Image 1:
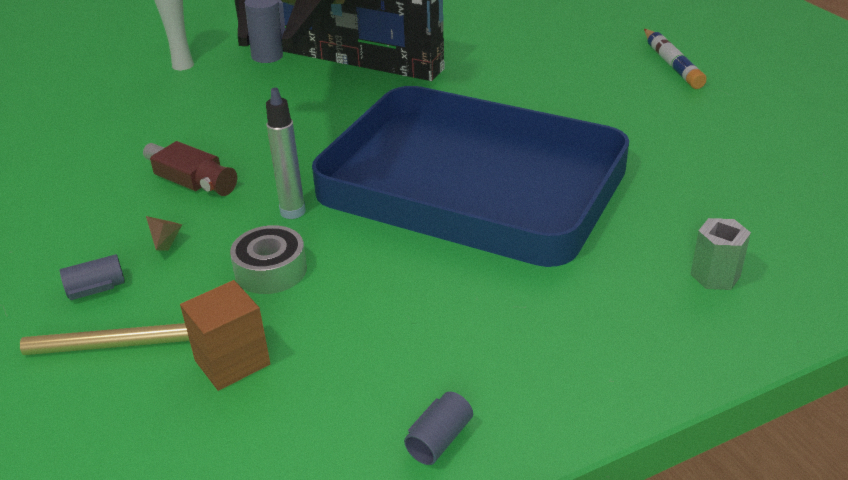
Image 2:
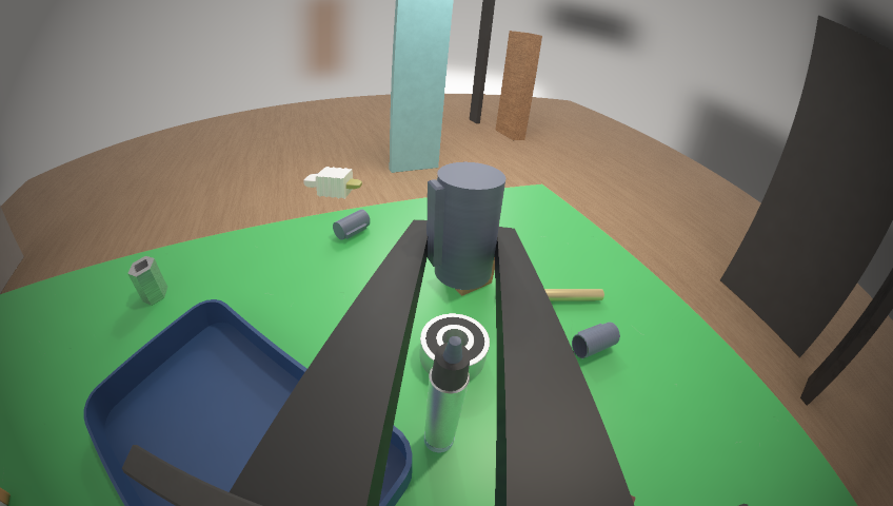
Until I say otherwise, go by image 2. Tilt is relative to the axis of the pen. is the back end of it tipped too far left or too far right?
left

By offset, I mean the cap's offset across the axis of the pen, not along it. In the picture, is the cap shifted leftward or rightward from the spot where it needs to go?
It's shifted leftward.

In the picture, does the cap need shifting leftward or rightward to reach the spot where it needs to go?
It needs shifting rightward.

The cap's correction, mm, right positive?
1 mm

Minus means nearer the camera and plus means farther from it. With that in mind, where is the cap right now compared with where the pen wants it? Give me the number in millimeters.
+7 mm
